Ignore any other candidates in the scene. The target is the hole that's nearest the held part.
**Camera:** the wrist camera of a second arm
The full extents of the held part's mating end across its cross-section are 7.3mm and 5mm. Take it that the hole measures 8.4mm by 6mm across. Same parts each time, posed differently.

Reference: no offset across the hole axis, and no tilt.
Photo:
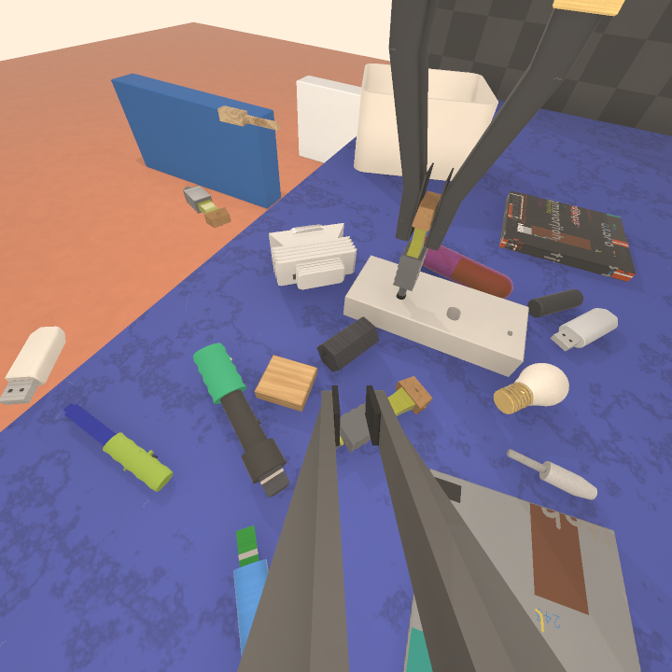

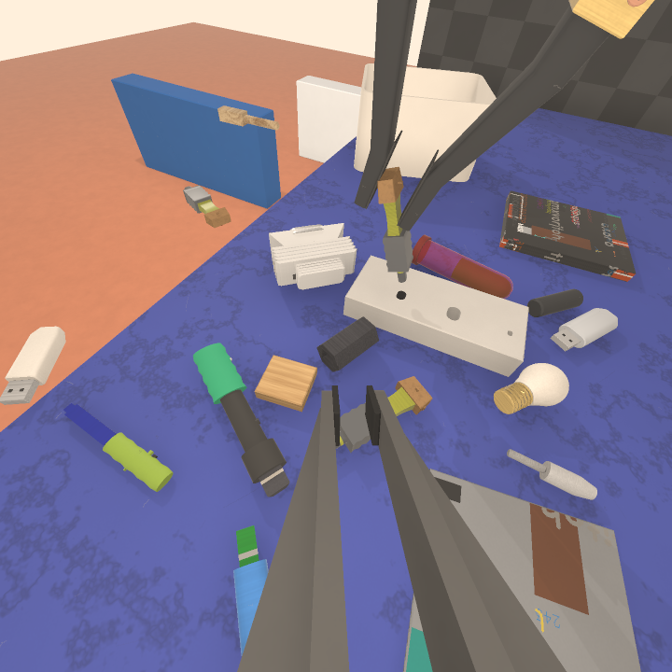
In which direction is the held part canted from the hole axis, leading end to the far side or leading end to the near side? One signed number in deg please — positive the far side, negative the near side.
-3

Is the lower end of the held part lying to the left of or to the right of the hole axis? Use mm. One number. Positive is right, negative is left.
-2.1

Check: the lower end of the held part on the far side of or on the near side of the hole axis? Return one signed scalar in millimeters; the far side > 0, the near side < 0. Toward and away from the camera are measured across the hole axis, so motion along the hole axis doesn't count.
+1.2

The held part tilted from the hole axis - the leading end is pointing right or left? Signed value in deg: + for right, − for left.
+20

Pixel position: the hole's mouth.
(401, 295)

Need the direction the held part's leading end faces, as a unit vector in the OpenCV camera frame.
[0.25, 0.71, 0.66]

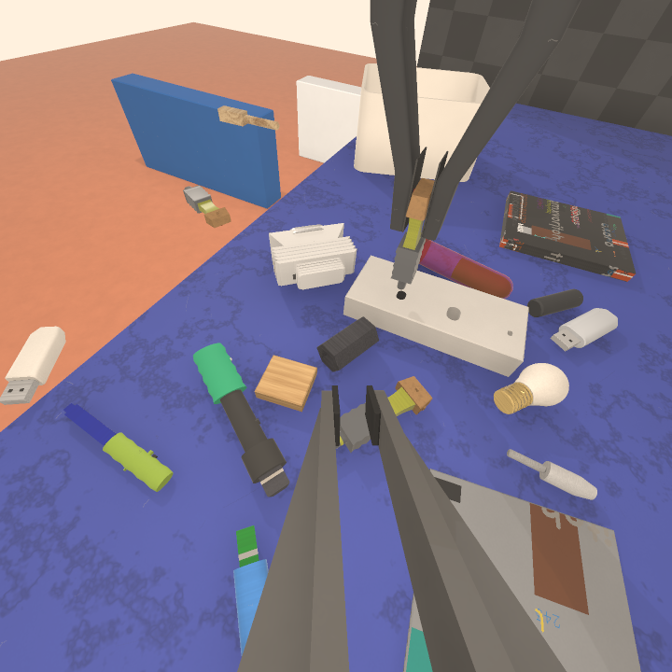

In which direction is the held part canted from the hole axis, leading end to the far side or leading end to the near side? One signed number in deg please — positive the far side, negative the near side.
+2

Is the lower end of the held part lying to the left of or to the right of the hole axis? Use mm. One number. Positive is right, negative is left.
-1.6

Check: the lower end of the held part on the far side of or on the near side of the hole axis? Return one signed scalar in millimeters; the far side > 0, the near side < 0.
-2.8

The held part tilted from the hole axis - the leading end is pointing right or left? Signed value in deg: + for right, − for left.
+2

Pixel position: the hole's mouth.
(401, 295)

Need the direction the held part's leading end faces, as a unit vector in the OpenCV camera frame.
[0.00, 0.59, 0.81]

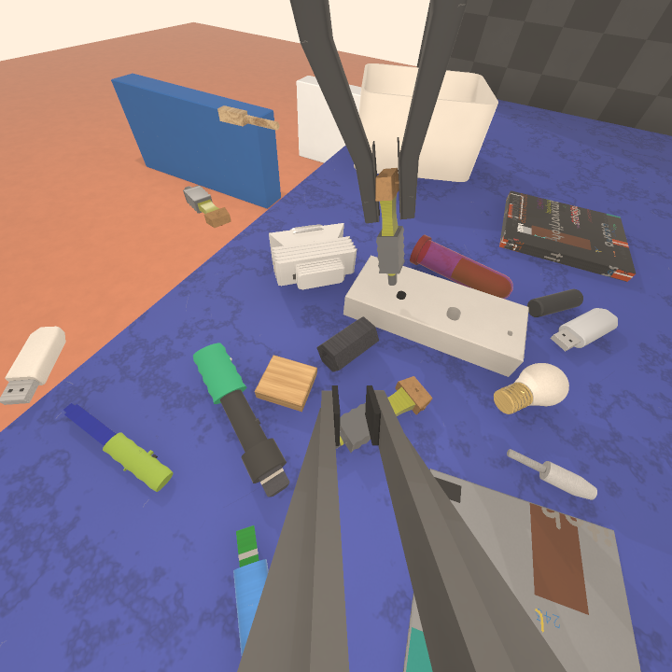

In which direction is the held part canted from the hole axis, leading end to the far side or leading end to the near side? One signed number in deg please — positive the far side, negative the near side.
-9

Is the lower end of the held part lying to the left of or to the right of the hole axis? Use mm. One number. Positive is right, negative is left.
-7.3

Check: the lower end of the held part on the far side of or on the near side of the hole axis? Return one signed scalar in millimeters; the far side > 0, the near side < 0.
-2.9

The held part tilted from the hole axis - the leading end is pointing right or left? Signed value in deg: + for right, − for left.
+16

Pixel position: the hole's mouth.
(401, 295)

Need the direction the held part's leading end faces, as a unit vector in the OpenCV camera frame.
[0.16, 0.76, 0.63]

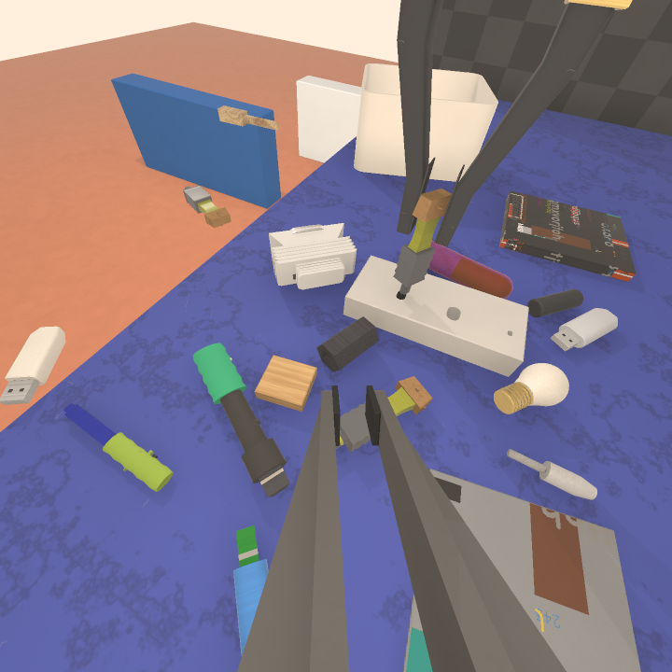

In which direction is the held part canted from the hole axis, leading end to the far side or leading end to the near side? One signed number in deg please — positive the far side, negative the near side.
-5

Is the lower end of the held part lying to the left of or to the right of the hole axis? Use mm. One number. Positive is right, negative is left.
+1.2

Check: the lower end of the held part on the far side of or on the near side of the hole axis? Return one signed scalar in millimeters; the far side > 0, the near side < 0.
+1.4

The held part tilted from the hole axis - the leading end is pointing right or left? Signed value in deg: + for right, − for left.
-1

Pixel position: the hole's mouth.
(401, 295)

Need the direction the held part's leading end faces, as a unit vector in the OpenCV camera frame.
[-0.09, 0.66, 0.74]

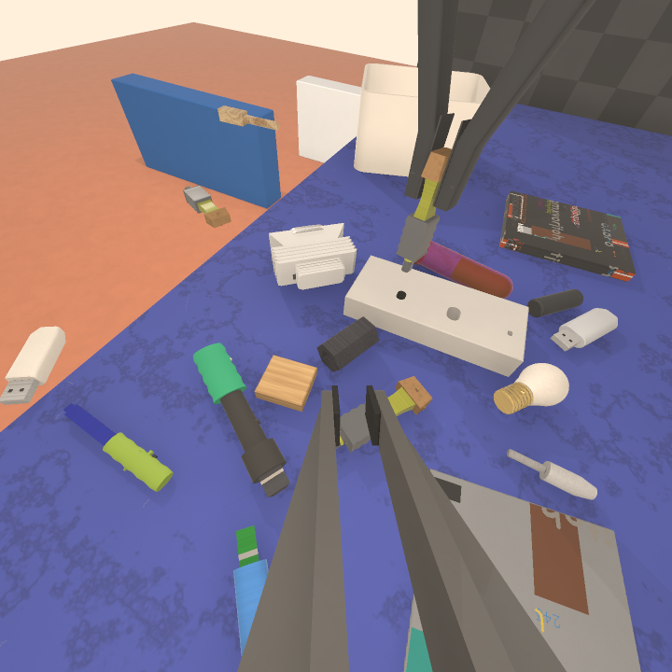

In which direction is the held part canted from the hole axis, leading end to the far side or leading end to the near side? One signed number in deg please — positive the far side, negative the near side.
-9

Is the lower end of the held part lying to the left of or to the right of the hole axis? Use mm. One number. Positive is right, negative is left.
-1.7

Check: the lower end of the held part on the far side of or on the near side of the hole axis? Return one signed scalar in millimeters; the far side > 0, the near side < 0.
-1.3

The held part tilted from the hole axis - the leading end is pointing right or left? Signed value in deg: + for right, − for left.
-1

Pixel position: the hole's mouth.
(401, 295)

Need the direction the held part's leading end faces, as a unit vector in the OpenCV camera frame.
[-0.13, 0.71, 0.70]

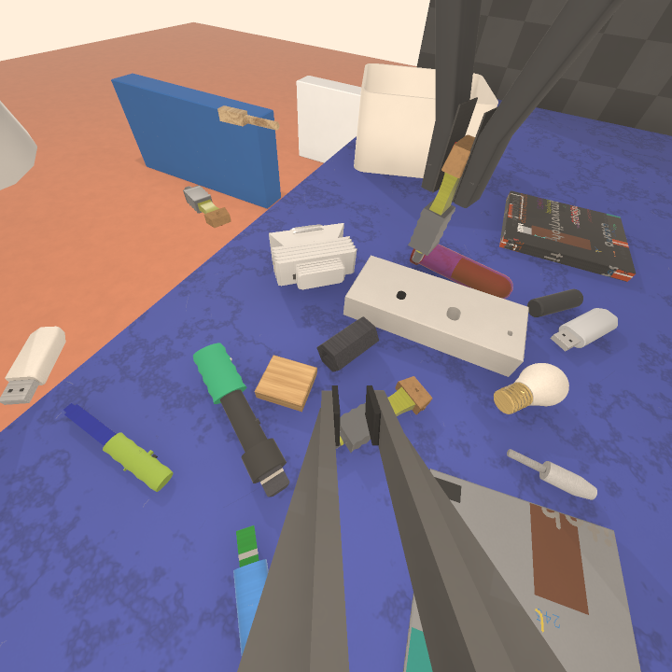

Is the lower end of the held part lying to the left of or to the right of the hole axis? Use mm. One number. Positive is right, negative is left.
+2.4

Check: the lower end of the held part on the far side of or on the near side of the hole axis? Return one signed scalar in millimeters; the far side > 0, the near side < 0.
+1.6

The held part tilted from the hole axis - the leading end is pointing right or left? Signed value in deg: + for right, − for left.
-5

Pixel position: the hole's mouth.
(401, 295)

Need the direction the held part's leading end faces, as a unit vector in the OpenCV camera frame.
[-0.14, 0.59, 0.80]

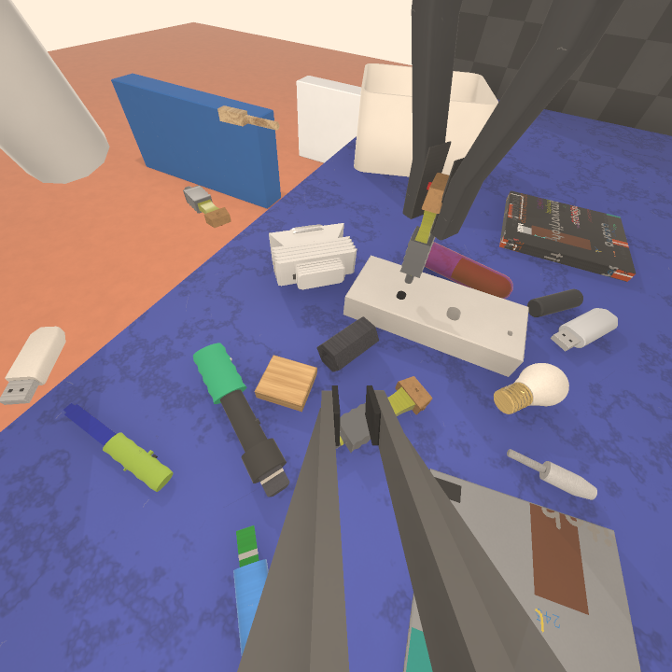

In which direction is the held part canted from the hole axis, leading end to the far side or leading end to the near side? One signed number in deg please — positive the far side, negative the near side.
+1

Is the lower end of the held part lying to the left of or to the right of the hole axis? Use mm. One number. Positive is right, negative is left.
+1.7

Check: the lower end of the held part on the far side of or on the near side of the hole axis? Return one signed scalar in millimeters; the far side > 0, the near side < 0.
+3.7

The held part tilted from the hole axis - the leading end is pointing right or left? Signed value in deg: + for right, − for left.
0

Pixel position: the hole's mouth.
(401, 295)

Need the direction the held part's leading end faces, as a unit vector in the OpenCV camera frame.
[-0.06, 0.59, 0.80]
